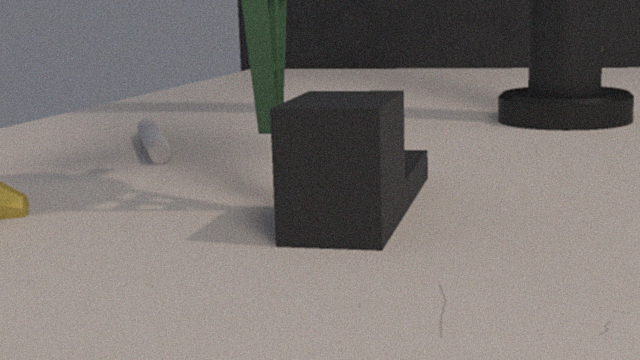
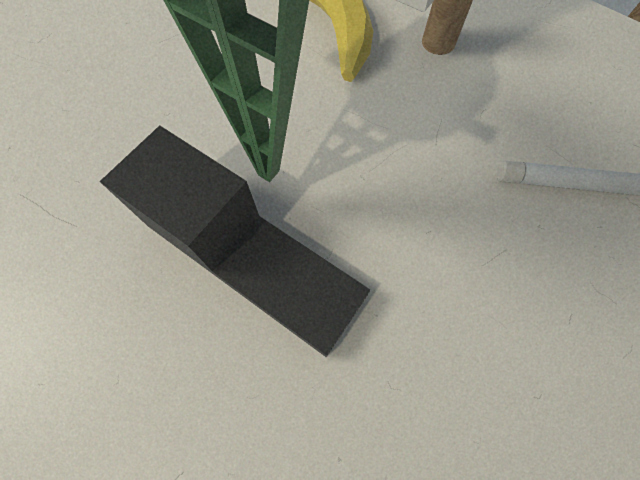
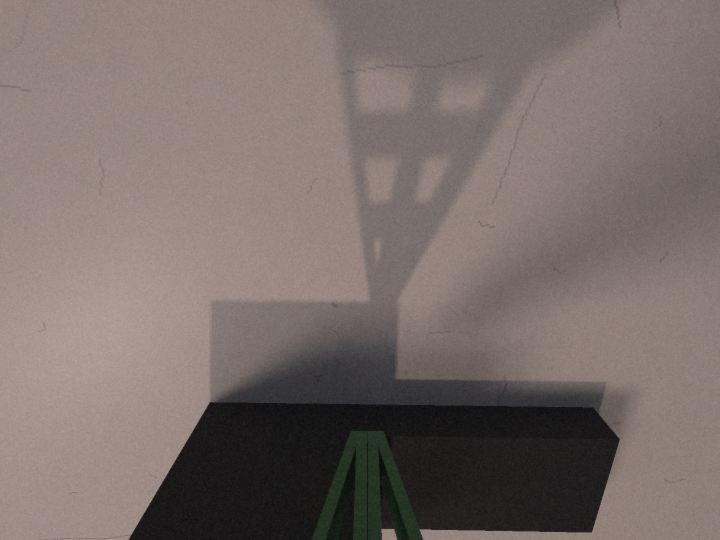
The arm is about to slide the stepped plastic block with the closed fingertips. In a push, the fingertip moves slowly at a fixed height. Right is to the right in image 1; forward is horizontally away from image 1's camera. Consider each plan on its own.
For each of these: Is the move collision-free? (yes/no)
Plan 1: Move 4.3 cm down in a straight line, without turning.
no
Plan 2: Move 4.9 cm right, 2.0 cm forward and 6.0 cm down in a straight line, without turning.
no
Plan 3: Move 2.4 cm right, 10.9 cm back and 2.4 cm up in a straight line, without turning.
no
